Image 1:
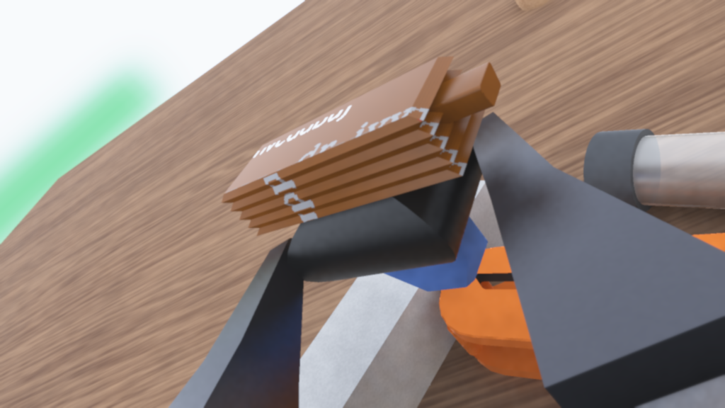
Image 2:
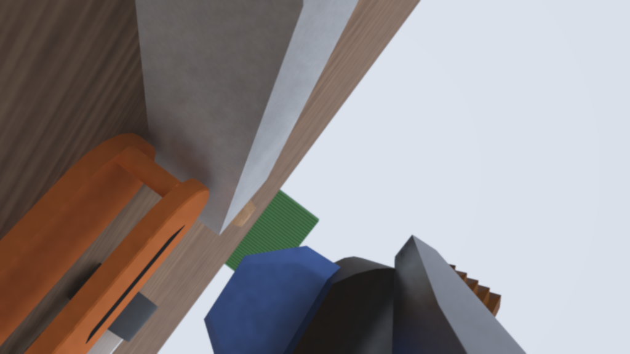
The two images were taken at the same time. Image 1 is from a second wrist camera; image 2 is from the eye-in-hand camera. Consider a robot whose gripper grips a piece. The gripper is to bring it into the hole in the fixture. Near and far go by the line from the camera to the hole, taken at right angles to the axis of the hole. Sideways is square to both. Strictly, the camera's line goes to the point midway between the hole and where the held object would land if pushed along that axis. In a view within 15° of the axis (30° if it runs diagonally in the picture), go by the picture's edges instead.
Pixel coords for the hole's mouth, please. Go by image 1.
(529, 280)

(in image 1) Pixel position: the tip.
(447, 286)

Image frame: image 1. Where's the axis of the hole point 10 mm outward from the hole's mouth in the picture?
(515, 258)

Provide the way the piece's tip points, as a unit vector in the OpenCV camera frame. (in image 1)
[0.59, 0.69, 0.43]

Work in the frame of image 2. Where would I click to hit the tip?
(224, 287)

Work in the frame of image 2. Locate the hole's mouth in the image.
(135, 282)

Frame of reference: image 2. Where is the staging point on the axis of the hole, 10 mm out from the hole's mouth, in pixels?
(169, 308)

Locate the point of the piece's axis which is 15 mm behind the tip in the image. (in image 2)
(284, 324)

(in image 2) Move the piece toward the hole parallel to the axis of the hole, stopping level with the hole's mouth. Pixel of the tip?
(158, 237)

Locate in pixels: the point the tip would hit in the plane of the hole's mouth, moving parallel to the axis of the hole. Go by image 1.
(477, 322)

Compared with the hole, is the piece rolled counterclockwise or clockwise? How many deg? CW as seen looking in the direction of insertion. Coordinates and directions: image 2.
3.2° counterclockwise

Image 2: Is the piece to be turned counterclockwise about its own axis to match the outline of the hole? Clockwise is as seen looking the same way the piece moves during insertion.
No

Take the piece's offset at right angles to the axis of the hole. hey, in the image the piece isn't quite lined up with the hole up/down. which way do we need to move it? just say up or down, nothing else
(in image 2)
down

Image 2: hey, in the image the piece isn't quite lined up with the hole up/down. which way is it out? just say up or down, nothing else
up

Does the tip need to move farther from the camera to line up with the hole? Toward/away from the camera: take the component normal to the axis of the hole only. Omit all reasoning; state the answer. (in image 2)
Yes

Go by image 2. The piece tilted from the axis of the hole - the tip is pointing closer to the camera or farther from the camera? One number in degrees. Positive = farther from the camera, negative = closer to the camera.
-2.2

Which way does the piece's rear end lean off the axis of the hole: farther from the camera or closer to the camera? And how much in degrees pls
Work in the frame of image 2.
2.2° farther

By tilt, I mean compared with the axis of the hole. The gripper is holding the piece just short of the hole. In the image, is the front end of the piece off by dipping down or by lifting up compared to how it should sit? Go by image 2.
down

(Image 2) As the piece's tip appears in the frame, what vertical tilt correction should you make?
Tip tilted up

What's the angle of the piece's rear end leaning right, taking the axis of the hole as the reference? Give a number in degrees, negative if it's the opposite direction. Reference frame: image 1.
-1.7

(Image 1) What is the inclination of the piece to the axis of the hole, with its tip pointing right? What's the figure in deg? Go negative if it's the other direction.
1.7
